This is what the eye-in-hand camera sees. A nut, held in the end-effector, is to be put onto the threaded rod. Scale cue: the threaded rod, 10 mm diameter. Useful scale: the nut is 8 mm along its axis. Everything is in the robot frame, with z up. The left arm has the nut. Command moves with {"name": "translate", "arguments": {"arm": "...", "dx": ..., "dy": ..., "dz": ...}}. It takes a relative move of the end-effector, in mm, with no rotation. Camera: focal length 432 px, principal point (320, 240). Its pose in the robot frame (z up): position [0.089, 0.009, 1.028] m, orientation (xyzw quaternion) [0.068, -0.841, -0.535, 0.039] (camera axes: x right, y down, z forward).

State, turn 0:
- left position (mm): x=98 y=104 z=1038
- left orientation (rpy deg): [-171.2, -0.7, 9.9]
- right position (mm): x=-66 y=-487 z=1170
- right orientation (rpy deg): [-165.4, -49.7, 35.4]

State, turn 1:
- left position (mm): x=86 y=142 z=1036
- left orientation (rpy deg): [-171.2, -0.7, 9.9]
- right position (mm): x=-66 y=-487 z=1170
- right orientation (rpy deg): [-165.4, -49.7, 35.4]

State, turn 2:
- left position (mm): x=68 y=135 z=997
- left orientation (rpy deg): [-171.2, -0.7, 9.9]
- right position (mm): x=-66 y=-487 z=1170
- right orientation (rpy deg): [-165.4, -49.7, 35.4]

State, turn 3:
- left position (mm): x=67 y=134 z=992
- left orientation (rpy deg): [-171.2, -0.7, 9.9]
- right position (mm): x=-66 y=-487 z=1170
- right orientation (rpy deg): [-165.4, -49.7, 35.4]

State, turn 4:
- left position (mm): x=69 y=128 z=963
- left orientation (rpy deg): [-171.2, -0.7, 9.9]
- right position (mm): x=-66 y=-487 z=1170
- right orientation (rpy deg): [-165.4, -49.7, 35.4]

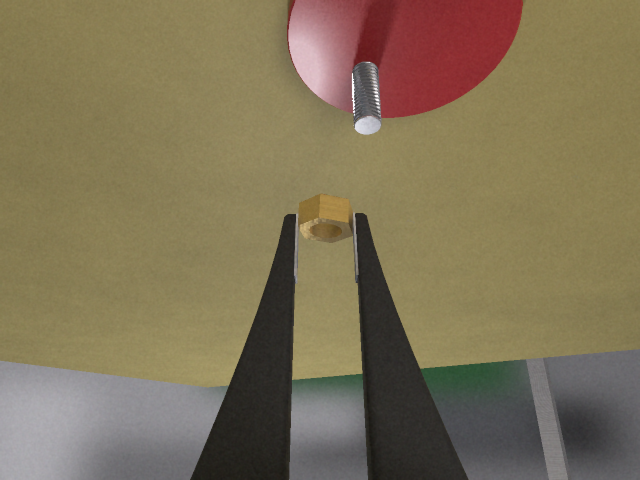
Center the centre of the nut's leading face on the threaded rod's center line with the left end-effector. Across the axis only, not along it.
{"name": "translate", "arguments": {"arm": "left", "dx": -14, "dy": -5, "dz": 0}}
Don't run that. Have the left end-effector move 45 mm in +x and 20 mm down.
{"name": "translate", "arguments": {"arm": "left", "dx": 45, "dy": 0, "dz": -20}}
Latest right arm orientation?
[-165.4, -49.7, 35.4]
